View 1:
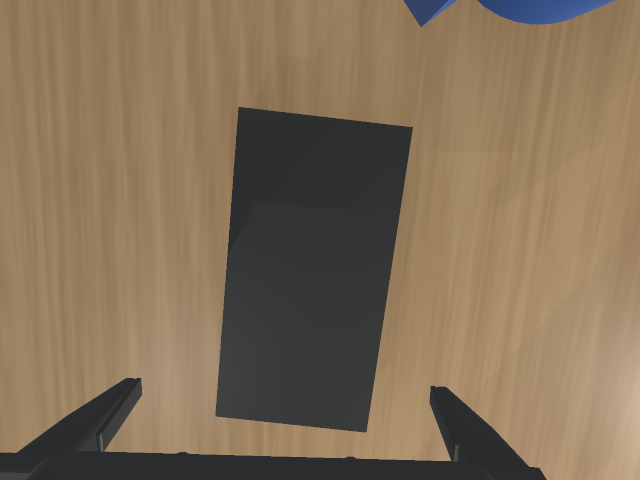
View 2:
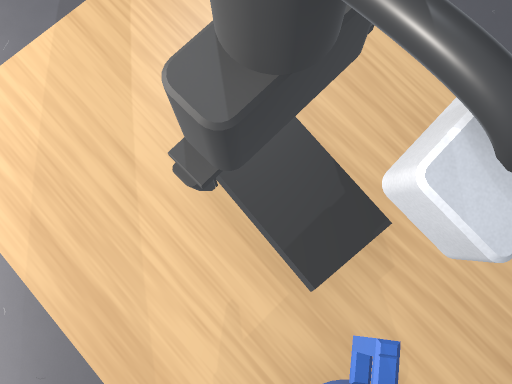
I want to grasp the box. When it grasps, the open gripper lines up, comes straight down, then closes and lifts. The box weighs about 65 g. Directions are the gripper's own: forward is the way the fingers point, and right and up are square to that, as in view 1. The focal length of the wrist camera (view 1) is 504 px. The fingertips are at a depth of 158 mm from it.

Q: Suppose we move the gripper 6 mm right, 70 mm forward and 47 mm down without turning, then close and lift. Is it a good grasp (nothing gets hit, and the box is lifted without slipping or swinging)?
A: No

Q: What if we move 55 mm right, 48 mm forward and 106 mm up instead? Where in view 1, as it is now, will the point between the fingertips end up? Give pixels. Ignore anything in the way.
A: [454, 56]

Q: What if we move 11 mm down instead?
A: [285, 420]

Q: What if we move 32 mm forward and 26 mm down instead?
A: [292, 408]

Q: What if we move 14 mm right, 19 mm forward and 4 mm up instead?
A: [329, 353]

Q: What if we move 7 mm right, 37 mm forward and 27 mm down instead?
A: [310, 404]

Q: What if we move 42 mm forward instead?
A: [293, 334]

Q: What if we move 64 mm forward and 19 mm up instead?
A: [297, 272]

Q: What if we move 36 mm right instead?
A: [400, 393]
